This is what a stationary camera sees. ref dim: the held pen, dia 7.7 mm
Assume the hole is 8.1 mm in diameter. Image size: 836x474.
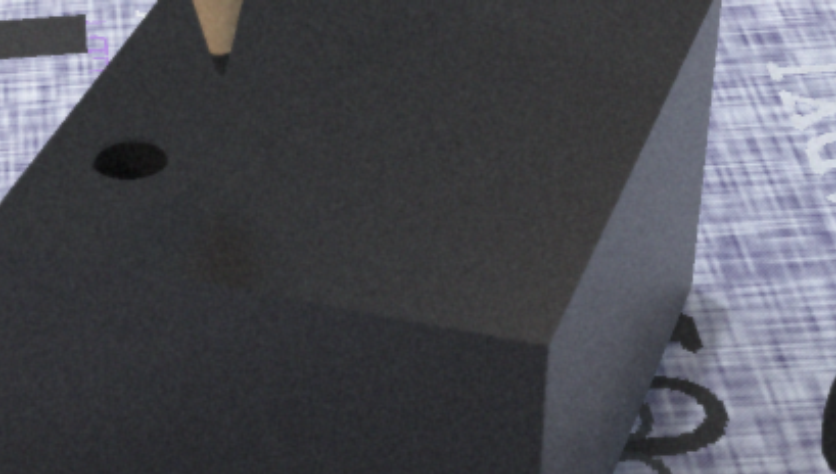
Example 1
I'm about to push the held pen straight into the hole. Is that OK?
Not yet. Swing the held pen's rear end 10° toward the camera, pivoting on its bottom. Shift the held pen 10.3 mm left and 1.8 mm toward the camera. Then guide it straight in.
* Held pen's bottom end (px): (221, 74)
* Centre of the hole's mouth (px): (130, 157)
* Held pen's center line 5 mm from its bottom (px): (219, 30)
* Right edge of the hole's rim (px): (167, 155)
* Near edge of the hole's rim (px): (130, 177)
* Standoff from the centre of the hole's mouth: 8.9 mm
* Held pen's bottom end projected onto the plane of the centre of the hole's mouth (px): (223, 144)
